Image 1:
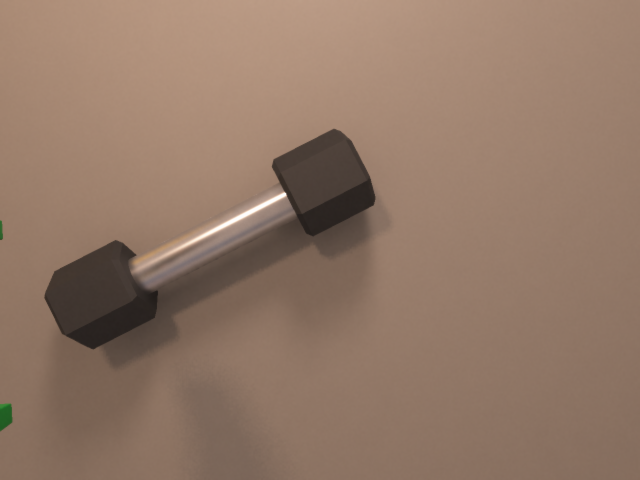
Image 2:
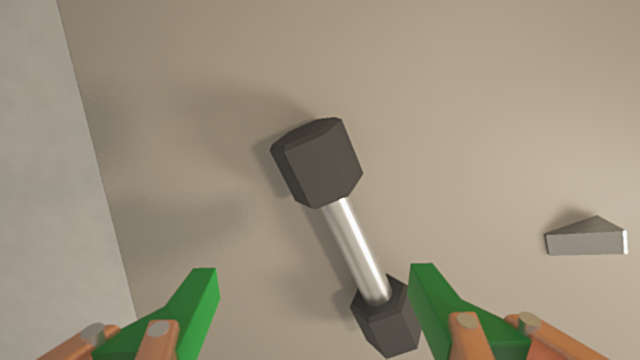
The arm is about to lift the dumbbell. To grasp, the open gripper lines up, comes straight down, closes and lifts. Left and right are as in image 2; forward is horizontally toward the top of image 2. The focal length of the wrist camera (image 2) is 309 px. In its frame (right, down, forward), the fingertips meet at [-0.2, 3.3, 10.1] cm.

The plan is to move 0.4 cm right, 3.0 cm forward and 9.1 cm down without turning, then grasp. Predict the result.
The fingers miss it, and close on air.

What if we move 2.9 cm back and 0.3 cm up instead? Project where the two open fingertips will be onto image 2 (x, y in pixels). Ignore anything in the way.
[224, 358] and [401, 353]

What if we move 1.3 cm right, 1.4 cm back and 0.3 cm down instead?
[262, 311] and [438, 306]

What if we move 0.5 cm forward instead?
[216, 271] and [409, 267]

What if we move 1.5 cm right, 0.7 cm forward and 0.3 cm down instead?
[265, 258] and [452, 254]

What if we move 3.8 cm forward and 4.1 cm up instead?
[115, 266] and [509, 258]

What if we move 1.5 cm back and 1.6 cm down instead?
[234, 288] and [392, 284]

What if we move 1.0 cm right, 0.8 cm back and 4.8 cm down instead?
[269, 229] and [397, 227]
